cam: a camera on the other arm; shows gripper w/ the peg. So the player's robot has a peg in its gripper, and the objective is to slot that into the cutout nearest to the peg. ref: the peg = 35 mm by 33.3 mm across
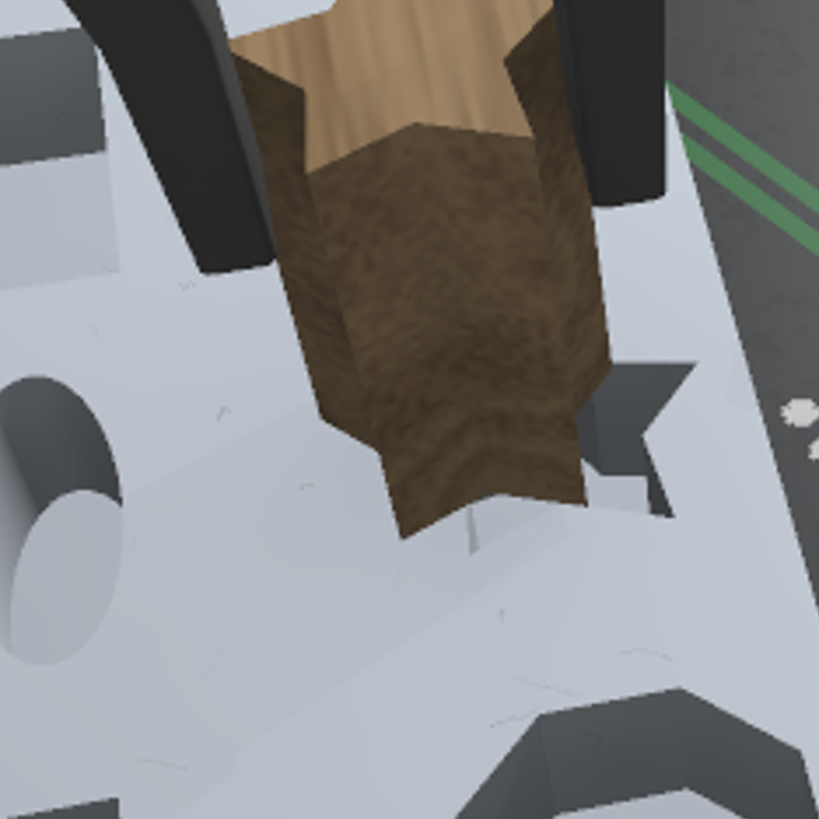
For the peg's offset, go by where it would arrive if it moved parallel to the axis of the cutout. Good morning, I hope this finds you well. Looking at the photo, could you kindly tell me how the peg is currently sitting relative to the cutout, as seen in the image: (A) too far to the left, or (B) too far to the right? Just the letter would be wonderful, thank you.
A
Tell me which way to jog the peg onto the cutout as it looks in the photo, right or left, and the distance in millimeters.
Right, 8.5 millimeters
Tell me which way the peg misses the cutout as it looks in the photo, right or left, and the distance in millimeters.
Left, 8.5 millimeters
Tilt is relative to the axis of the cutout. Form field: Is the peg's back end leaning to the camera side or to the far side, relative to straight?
The back end leans 2° to the far side.
